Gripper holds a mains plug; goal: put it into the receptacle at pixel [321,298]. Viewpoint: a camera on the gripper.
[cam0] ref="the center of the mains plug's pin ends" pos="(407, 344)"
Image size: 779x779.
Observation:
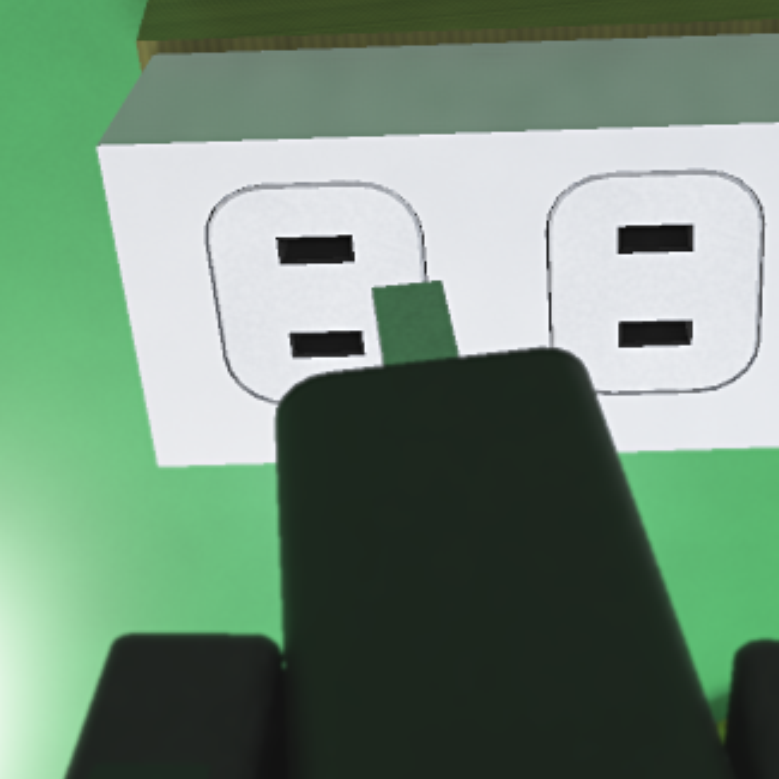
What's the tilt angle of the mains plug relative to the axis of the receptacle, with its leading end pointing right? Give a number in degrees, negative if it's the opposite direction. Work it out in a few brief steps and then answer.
Leading end at (407, 344)
30 mm back along its center line: (456, 611)
If it were straight, that would be at (371, 608)
The difference has a component of 84.6 px right
At about 13.96 px/mm, that's 84.6 / 13.96 = 6.1 mm
Its rear end leans asin(6.1 / 30) = 12° that way, so its leading end points left
So: -12
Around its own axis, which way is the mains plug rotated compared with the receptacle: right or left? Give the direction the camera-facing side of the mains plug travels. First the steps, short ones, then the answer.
Across its leading end, its midline runs from (373, 348) to (441, 340)
Matched to the receptacle, that would run from (373, 349) to (441, 338)
So it's rolled about 3° right
So: right
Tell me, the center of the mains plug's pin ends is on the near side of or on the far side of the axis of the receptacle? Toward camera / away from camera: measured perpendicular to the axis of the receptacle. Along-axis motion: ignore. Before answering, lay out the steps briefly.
Leading end at (407, 344), receptacle at (321, 298)
Gap along the axis ≈ 23.7 mm
Pushed straight in, it lands at (426, 207)
Its miss has a component of 107.1 px to the near side
Scale that way ≈ 7.64 px/mm
Offset = 107.1 / 7.64 = 14.0 mm
So: near side
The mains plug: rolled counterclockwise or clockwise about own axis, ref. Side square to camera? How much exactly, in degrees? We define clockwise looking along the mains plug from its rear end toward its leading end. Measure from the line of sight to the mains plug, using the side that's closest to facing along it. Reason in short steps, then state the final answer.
Across its leading end, its midline runs from (373, 348) to (441, 340)
Square to the camera, that would run from (373, 351) to (441, 337)
So it's rolled about 7° clockwise
So: 7° clockwise
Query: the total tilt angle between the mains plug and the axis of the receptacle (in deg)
12
